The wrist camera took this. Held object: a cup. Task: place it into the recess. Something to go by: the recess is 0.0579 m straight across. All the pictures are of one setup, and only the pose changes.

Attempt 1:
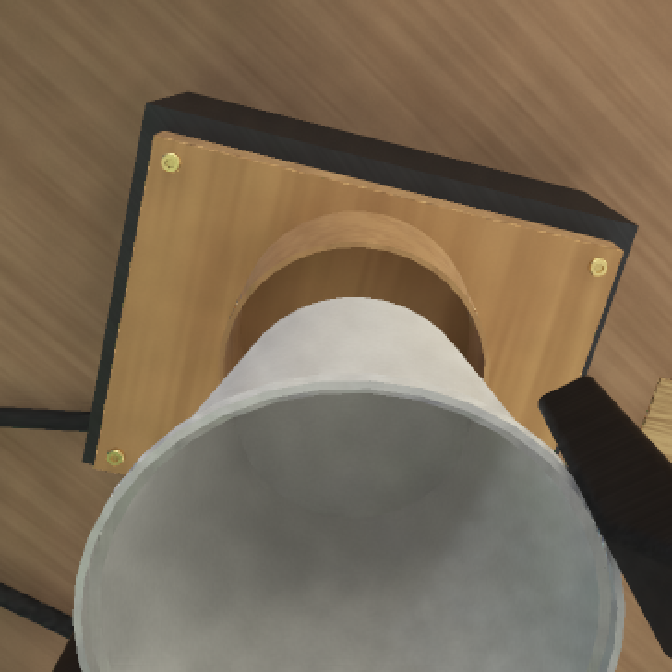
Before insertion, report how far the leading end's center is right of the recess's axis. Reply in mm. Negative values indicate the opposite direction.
0.0

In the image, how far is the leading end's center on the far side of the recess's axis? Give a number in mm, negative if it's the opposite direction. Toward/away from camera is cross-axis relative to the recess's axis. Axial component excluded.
0.0
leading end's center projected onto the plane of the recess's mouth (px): (354, 373)

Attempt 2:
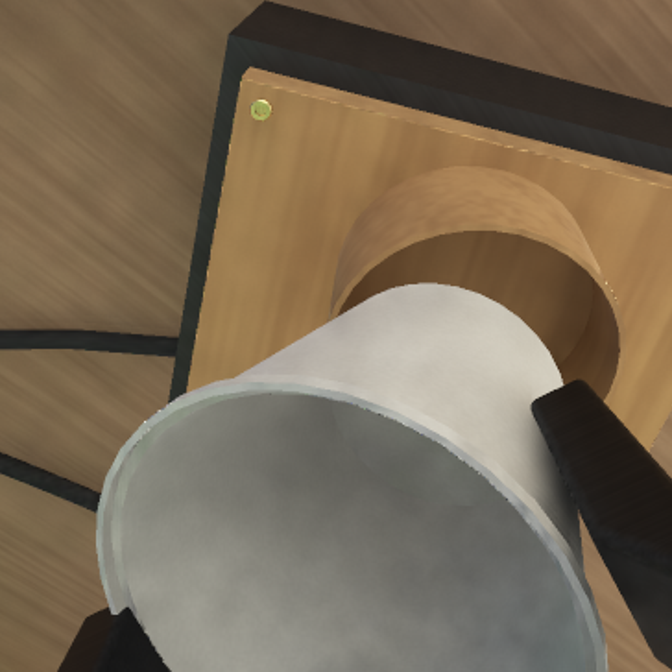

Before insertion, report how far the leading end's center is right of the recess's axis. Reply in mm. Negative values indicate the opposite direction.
-7.4

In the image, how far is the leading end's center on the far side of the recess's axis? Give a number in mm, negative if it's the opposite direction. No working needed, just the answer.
+2.7
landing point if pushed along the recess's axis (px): (437, 374)

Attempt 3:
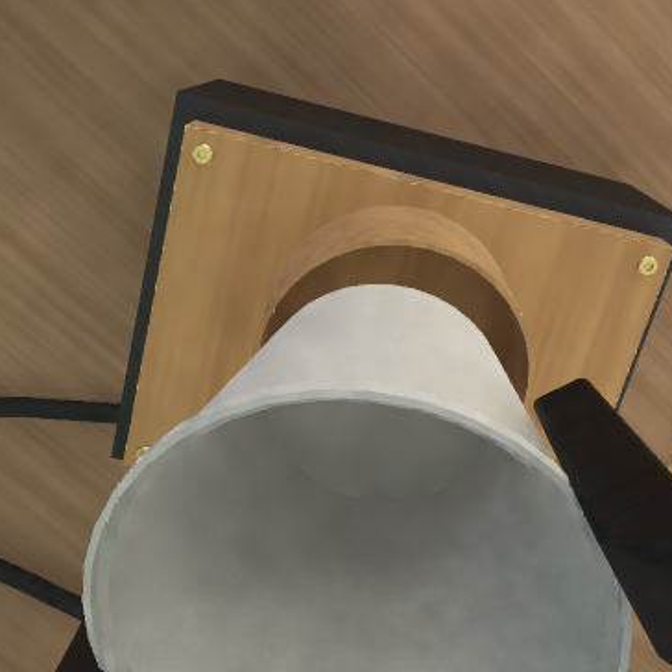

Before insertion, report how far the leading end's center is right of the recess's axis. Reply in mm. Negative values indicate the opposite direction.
-2.4

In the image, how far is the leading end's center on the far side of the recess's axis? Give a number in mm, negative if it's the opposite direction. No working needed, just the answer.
-1.0
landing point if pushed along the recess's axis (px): (381, 370)

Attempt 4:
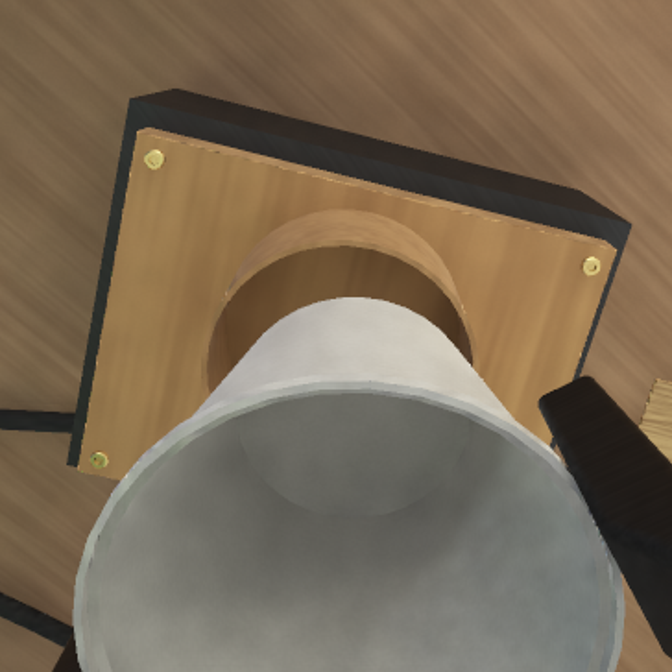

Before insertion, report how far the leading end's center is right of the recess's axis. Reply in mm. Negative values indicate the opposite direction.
+3.1

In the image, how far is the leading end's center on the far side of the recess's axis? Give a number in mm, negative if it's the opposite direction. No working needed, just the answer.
+1.2
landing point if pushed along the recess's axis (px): (354, 379)

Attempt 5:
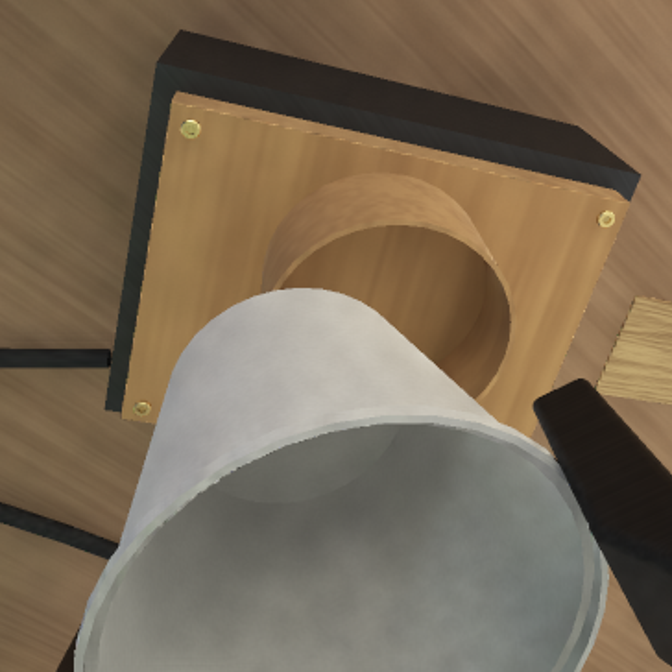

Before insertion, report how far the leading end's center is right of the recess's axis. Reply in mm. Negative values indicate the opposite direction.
-22.1

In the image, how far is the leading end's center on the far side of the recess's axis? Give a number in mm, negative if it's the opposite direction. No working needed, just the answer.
-6.8
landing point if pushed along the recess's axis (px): (291, 327)

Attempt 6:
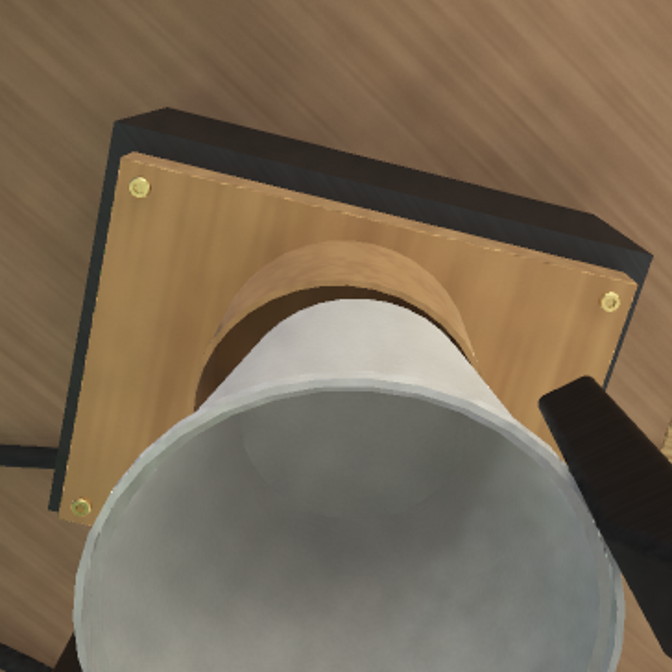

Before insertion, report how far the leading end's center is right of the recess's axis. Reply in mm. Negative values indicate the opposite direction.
+3.3

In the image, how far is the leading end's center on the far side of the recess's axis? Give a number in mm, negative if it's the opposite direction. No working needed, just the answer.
-2.4
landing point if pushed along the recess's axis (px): (355, 413)

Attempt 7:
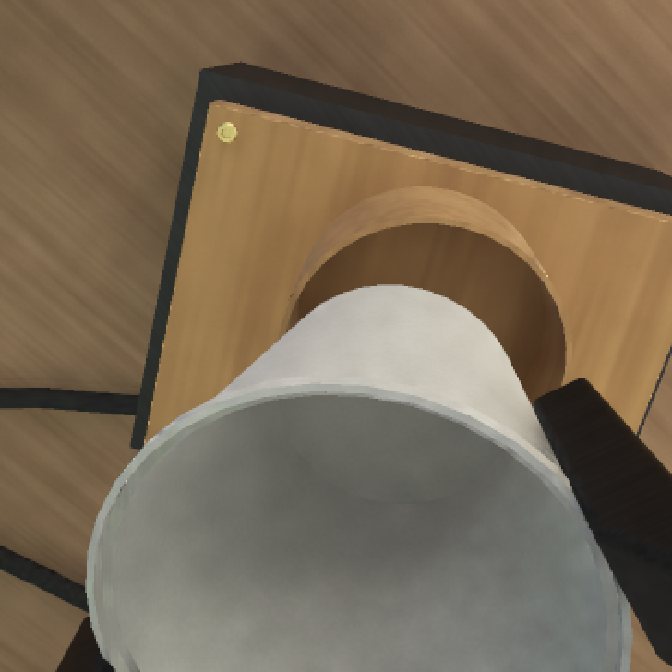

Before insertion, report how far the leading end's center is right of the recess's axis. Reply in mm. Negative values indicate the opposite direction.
-6.5

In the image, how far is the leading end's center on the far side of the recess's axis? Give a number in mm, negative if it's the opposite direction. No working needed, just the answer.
+4.6
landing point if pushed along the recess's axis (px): (393, 381)

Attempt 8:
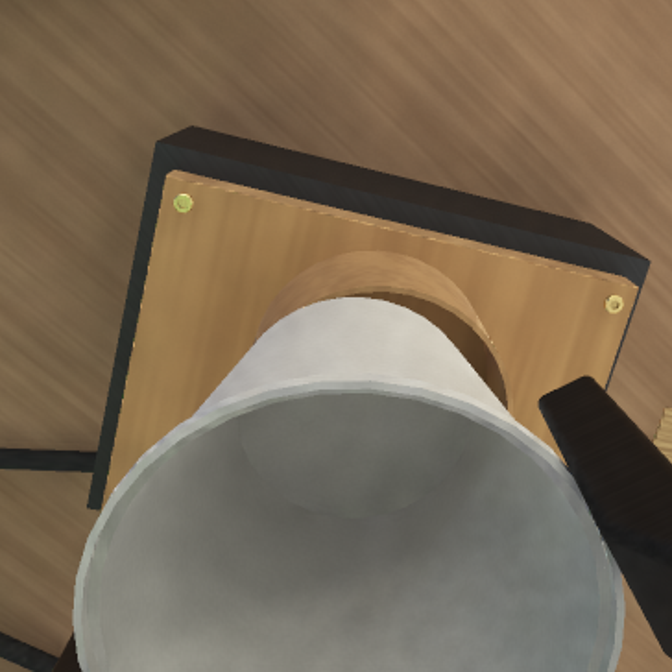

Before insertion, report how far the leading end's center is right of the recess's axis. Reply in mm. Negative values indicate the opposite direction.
-4.6

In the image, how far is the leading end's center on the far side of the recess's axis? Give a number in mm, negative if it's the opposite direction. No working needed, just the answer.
-8.5
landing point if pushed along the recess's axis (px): (352, 384)
